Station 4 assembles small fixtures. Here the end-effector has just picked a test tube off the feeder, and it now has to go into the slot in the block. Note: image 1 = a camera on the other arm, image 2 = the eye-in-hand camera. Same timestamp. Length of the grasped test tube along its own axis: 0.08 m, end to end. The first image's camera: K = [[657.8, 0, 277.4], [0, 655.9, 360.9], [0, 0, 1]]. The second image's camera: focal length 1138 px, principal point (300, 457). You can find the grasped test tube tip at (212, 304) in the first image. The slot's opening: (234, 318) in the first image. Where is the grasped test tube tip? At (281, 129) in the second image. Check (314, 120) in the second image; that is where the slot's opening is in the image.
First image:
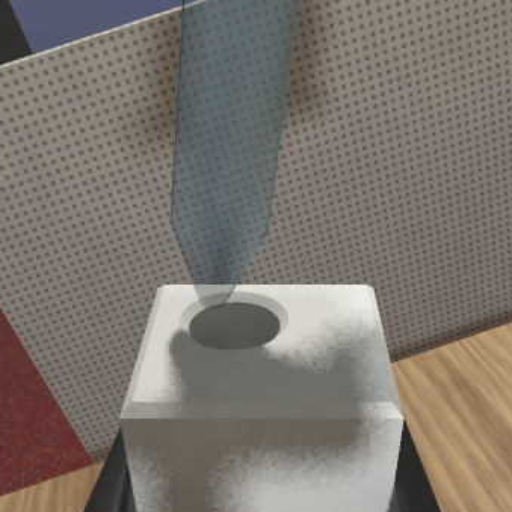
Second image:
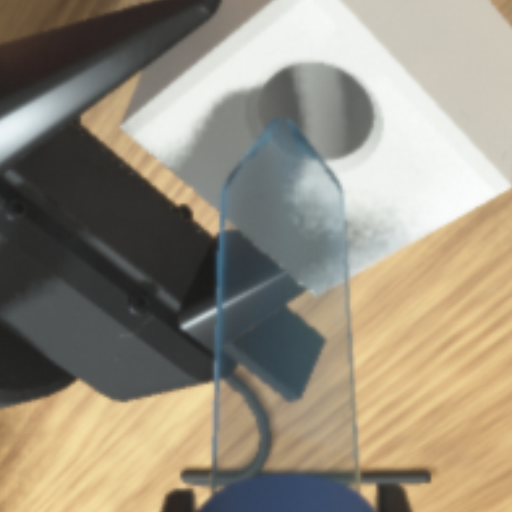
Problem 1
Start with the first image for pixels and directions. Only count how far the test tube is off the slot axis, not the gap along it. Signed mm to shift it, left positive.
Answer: -4.2 mm

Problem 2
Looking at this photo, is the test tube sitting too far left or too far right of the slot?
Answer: It's sitting too far left.

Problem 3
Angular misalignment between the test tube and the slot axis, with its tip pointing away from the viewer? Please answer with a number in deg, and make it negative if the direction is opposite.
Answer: -6

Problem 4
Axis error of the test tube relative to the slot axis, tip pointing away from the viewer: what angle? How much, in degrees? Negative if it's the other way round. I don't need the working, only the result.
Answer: -6

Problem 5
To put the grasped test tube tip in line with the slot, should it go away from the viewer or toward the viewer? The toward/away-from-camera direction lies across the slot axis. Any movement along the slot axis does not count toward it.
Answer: away

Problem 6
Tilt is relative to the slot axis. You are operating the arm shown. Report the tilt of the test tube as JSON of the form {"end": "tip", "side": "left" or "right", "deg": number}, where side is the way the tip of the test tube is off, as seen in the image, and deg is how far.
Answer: {"end": "tip", "side": "left", "deg": 8}

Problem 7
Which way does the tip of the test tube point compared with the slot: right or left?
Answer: Left
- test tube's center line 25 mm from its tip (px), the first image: (224, 176)
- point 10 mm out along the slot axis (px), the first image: (232, 275)
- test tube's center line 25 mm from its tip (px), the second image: (282, 243)
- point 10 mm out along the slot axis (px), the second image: (304, 161)
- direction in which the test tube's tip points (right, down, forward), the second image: [-0.02, -0.82, 0.58]
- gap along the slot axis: 4.8 mm
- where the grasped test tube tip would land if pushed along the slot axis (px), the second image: (286, 110)
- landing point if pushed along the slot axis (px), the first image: (213, 324)
